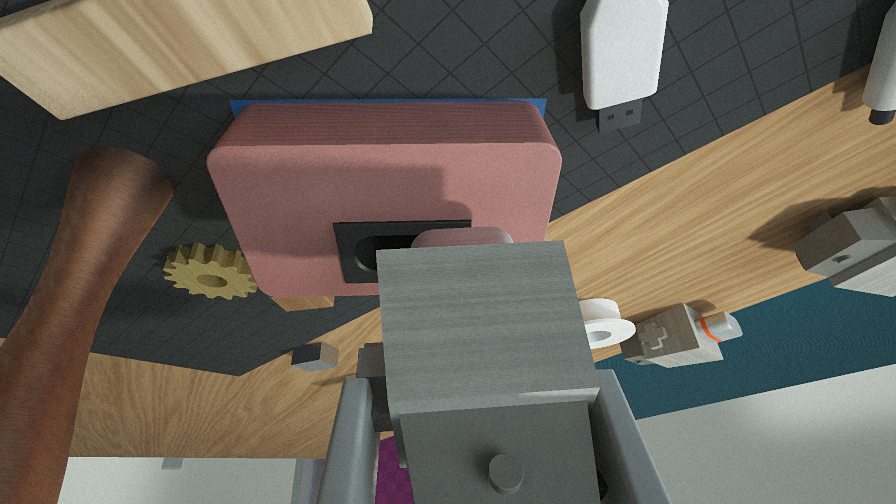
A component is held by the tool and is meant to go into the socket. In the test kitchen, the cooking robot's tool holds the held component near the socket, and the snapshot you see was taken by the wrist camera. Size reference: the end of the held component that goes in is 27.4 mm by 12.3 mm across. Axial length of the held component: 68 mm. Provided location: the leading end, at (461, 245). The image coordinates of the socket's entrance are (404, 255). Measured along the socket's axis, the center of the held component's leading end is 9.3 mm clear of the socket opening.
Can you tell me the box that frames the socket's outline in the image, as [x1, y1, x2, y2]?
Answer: [356, 236, 452, 272]
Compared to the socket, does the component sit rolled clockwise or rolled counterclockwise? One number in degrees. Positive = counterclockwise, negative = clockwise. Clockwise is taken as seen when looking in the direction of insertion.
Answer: 1
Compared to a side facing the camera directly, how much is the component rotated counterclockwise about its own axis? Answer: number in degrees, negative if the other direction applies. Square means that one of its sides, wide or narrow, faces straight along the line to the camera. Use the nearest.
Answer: -8
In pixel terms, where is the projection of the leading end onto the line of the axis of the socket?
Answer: (404, 277)
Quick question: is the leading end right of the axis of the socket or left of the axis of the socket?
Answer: Right
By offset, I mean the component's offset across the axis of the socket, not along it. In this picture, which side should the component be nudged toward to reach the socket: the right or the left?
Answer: It should be nudged toward the left.
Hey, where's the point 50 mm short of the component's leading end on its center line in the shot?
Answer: (489, 421)
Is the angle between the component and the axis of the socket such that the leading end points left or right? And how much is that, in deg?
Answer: Left, 1°
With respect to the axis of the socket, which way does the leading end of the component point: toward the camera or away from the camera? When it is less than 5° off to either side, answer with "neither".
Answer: neither
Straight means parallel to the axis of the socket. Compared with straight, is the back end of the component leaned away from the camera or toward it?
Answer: Toward the camera
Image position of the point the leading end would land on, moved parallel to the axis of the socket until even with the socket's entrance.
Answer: (458, 223)
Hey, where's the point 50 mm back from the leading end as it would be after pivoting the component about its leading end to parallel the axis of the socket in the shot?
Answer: (482, 426)
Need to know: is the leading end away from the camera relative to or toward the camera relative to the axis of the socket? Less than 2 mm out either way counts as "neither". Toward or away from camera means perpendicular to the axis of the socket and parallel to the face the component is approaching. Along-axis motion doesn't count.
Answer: Toward
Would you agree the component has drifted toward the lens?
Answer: Yes
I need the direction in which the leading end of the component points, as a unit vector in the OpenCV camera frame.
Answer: [-0.08, -0.65, 0.76]
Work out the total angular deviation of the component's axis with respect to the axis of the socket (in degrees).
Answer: 2°
